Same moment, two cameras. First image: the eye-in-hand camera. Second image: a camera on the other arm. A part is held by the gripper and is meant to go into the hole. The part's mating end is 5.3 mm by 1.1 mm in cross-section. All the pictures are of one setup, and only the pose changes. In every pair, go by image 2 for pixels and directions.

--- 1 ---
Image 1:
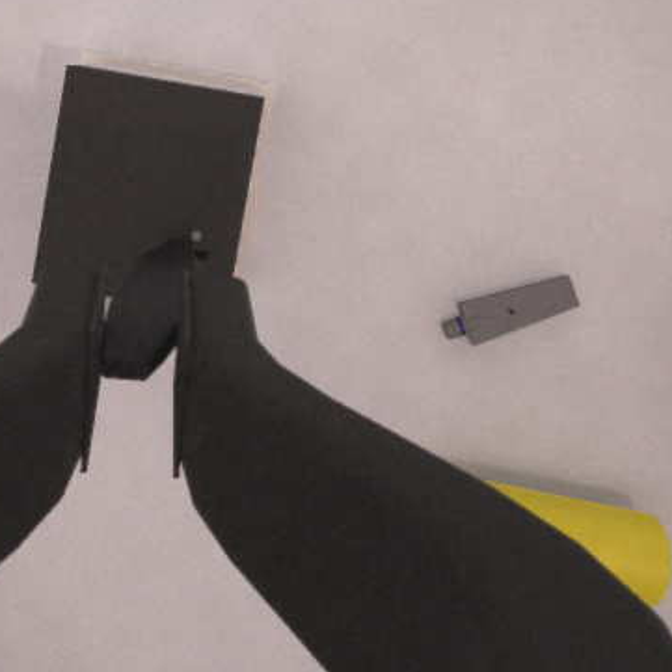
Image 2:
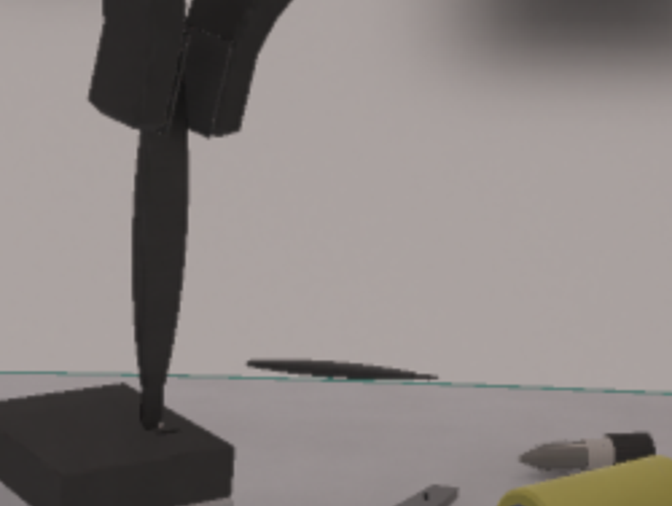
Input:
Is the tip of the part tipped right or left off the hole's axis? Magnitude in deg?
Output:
0°

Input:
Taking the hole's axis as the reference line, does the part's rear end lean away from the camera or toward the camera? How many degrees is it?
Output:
0°

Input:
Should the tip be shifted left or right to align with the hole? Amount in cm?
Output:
right, 0.38 cm

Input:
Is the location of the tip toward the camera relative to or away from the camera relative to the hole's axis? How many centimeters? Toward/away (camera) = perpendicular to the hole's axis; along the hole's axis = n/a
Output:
away, 0.04 cm

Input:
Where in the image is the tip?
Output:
(150, 429)

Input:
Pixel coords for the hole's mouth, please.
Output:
(168, 432)

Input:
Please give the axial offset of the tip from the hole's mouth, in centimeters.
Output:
0.01 cm

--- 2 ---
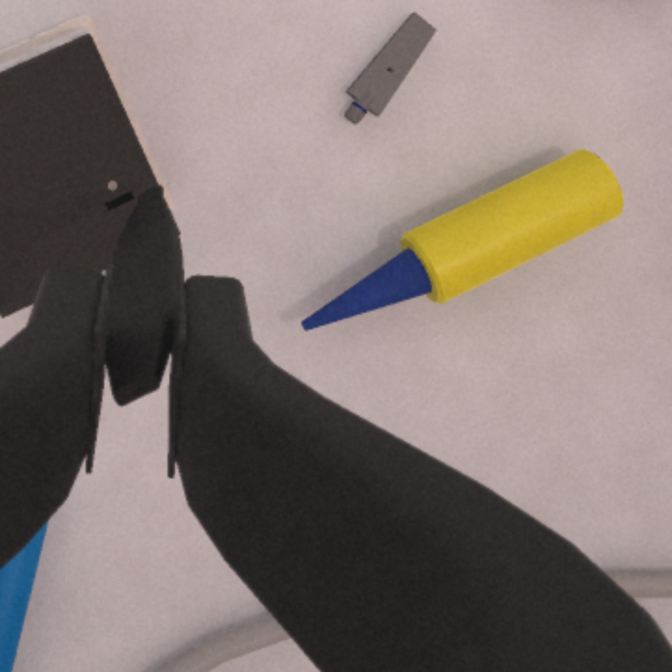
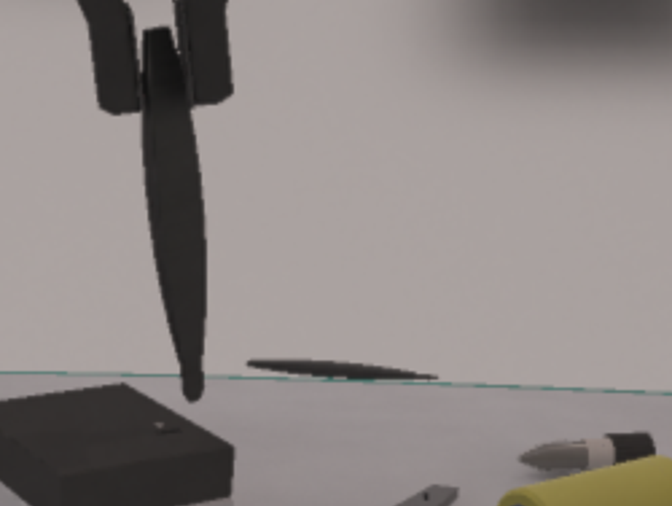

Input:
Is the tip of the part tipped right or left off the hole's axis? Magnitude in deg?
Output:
right, 8°

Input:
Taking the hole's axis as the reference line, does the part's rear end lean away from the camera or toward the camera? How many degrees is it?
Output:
toward, 6°

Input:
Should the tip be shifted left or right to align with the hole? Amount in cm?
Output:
left, 0.52 cm

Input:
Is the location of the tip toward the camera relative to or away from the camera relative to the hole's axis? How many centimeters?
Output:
away, 0.45 cm

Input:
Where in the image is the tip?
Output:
(194, 401)

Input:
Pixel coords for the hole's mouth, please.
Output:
(168, 432)

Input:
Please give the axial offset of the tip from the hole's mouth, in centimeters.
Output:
0.56 cm

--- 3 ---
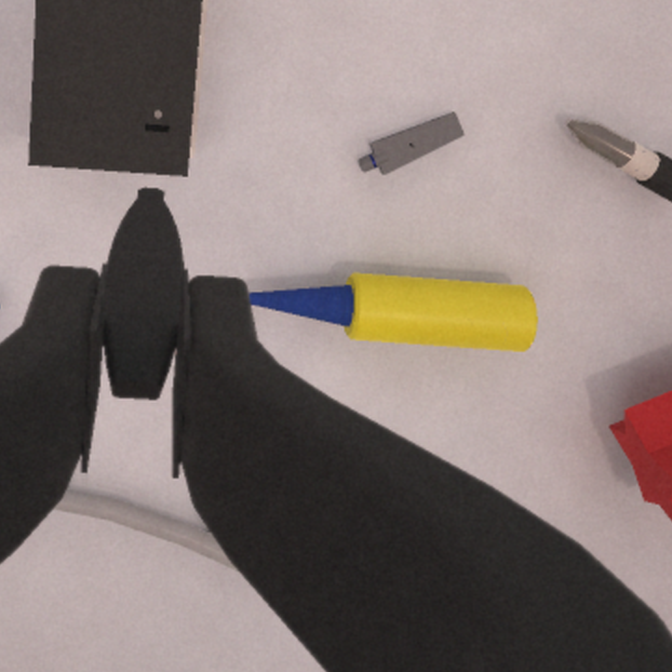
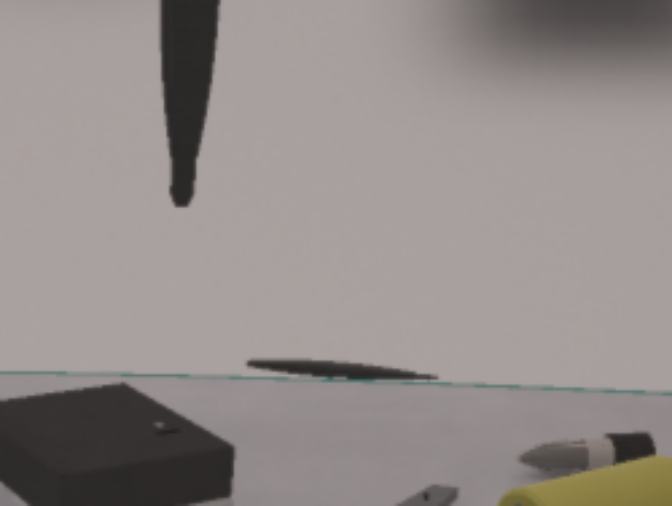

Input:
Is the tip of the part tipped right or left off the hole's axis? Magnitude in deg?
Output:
0°

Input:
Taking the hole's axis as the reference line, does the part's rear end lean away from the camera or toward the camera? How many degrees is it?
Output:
0°

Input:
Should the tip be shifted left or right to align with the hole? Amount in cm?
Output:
left, 0.04 cm

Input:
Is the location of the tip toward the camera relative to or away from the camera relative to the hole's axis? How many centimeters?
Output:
toward, 0.11 cm

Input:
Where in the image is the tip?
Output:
(181, 206)

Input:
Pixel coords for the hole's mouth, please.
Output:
(168, 432)

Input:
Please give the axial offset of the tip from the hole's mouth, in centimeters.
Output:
4.84 cm

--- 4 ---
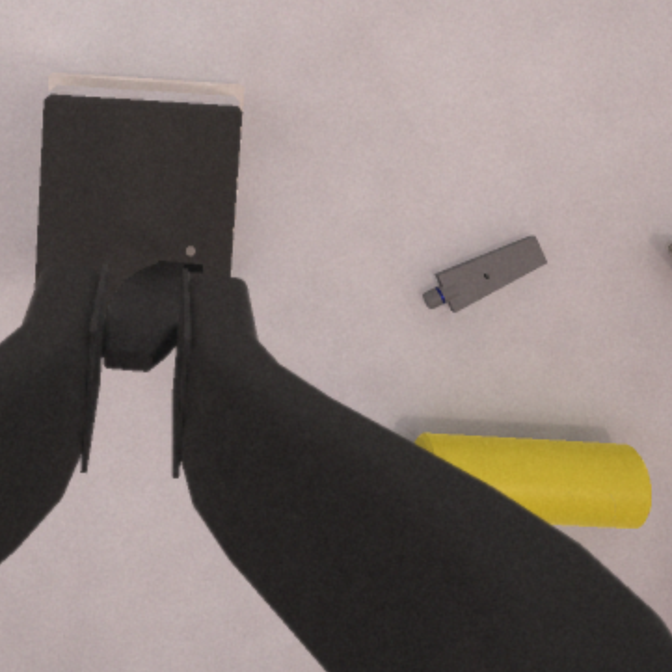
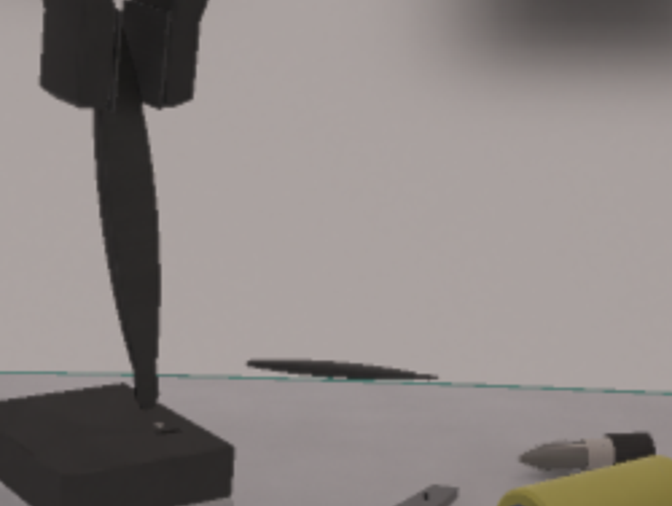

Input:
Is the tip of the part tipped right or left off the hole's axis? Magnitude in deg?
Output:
right, 8°

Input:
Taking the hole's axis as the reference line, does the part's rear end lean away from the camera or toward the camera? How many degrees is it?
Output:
away, 4°

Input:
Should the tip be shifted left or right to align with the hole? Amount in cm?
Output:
right, 0.44 cm

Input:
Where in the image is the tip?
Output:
(148, 409)

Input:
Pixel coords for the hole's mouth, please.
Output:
(168, 432)

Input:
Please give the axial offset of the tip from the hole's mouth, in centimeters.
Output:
0.49 cm
